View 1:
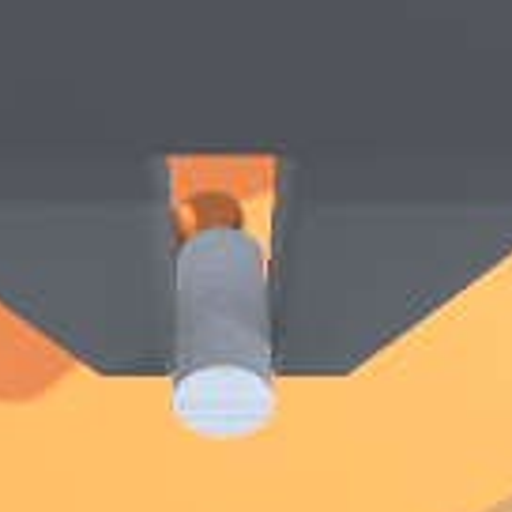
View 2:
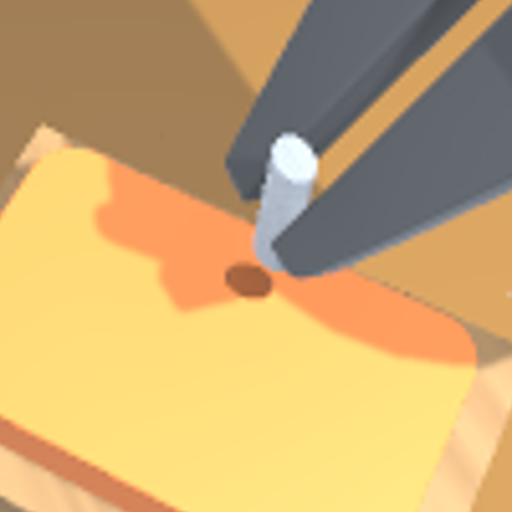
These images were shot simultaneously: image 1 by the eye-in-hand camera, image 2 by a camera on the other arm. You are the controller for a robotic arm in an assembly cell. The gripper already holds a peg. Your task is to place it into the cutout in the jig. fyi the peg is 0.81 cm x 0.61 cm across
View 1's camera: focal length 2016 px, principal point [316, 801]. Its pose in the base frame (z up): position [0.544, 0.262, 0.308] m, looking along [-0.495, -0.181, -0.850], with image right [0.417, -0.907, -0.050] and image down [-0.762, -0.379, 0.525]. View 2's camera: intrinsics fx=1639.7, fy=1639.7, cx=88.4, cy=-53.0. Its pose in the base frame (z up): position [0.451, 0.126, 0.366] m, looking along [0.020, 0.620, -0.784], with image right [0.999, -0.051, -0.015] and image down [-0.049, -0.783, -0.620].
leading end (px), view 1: [222, 259]
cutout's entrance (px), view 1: [204, 229]
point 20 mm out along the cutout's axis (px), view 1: [183, 289]
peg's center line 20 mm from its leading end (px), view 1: [222, 335]
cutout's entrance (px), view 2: [249, 280]
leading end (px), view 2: [272, 249]
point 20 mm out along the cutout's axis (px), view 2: [256, 224]
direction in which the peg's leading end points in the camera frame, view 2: [0.00, 0.54, 0.84]
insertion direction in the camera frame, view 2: [0.01, 0.62, 0.78]
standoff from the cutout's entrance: 15.4 mm
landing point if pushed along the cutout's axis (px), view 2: [266, 291]
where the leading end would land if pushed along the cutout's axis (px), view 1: [235, 214]
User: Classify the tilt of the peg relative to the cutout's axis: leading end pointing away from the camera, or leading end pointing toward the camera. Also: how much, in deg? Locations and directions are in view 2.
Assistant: away, 5.2°
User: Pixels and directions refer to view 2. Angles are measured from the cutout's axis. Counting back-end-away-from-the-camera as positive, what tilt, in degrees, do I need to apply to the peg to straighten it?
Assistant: 5.2 degrees
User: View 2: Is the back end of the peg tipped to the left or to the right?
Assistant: right
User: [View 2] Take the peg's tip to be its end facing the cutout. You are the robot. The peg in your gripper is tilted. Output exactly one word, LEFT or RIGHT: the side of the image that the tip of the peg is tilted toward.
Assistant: LEFT
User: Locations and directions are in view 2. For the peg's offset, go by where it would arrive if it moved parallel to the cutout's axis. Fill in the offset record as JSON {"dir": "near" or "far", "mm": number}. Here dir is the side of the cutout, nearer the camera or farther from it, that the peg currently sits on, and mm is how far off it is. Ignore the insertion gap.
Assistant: {"dir": "near", "mm": 1.6}
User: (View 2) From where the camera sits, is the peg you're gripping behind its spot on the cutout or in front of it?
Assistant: In front
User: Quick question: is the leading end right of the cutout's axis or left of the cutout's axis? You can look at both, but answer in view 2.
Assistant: right
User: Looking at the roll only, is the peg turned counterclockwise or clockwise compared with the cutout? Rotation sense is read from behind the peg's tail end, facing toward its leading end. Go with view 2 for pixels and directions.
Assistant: clockwise
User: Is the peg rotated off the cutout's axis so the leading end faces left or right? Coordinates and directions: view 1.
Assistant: left
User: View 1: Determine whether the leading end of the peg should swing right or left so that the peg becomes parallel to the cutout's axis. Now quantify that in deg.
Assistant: right, 5.5°
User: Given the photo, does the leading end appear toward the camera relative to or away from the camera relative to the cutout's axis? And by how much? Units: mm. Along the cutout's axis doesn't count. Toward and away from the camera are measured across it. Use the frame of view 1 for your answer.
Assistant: toward, 2.5 mm
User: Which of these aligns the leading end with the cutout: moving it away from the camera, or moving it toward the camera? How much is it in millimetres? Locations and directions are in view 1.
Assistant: away, 2.5 mm
